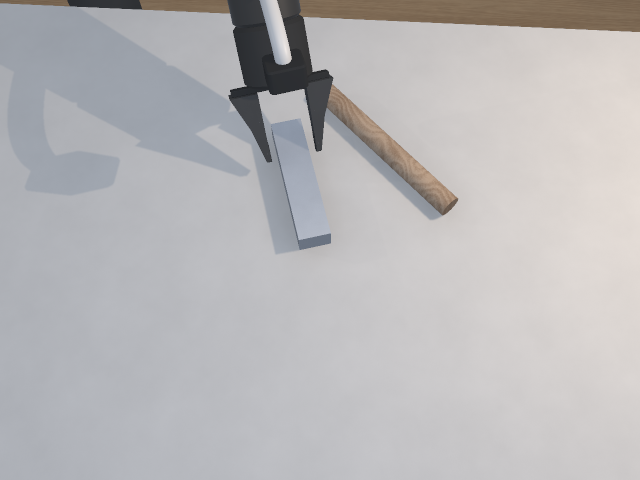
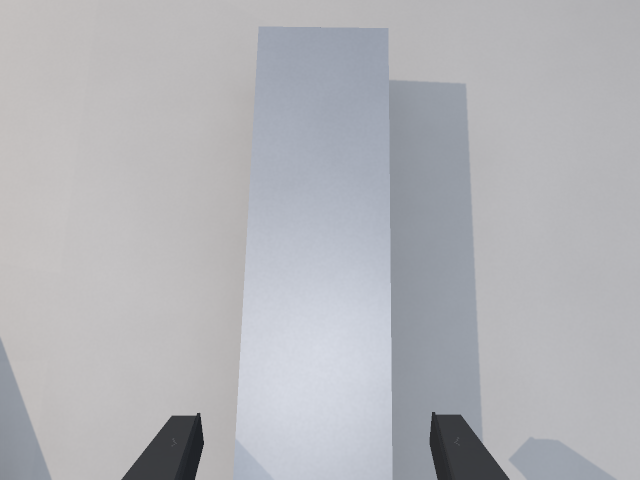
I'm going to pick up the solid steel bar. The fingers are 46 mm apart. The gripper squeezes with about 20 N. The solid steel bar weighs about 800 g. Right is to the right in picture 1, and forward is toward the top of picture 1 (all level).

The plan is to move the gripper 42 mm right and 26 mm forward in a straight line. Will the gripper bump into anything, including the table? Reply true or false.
true
